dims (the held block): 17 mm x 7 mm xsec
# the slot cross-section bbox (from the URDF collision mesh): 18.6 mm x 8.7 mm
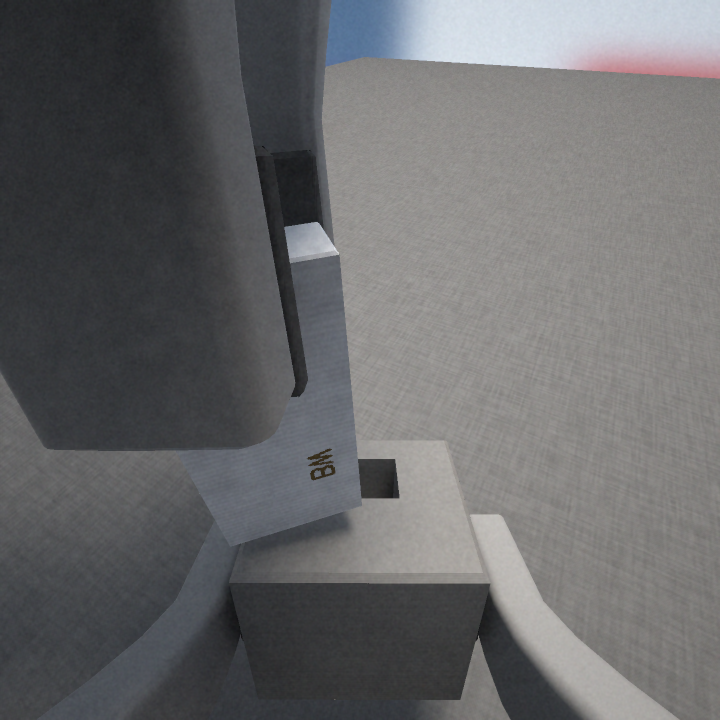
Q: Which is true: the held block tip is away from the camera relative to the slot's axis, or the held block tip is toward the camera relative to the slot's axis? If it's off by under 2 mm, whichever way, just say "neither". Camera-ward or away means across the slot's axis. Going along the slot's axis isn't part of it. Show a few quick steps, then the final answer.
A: Leading end at (294, 502), slot at (340, 477)
Gap along the axis ≈ 4.9 mm
Pushed straight in, it lands at (296, 527)
Its miss has a component of 44.8 px toward the camera
Scale that way ≈ 5.17 px/mm
Offset = 44.8 / 5.17 = 8.7 mm
Answer: Toward
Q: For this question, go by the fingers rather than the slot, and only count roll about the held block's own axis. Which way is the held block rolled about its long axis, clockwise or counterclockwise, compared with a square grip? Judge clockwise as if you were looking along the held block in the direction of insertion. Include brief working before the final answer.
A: Across its leading end, its midline runs from (229, 521) to (354, 484)
Square in the fingers, that would run from (232, 501) to (357, 504)
So it's rolled about 20° counterclockwise
Answer: Counterclockwise
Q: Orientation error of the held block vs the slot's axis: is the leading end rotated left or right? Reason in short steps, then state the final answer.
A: Leading end at (294, 502)
10 mm back along its center line: (280, 457)
If it were straight, that would be at (287, 444)
The difference has a component of 6.9 px left
At about 8.48 px/mm, that's 6.9 / 8.48 = 0.8 mm
Its back end leans asin(0.8 / 10) = 5° that way, so its leading end points right
Answer: Right
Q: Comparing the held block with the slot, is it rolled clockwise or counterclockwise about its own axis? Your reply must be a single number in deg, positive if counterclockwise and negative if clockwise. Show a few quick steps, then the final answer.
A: Across its leading end, its midline runs from (229, 521) to (354, 484)
Matched to the slot, that would run from (231, 504) to (357, 500)
So it's rolled about 17° counterclockwise
Answer: +17
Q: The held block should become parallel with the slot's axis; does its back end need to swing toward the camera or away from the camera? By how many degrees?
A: 11° away
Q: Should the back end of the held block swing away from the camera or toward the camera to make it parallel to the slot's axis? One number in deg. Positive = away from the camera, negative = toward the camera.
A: +11
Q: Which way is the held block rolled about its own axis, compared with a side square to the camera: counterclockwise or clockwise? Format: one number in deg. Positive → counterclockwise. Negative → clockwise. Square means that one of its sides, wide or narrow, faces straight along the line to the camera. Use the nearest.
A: -5
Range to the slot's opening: 6.5 cm
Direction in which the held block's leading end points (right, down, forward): [0.05, 0.77, 0.63]
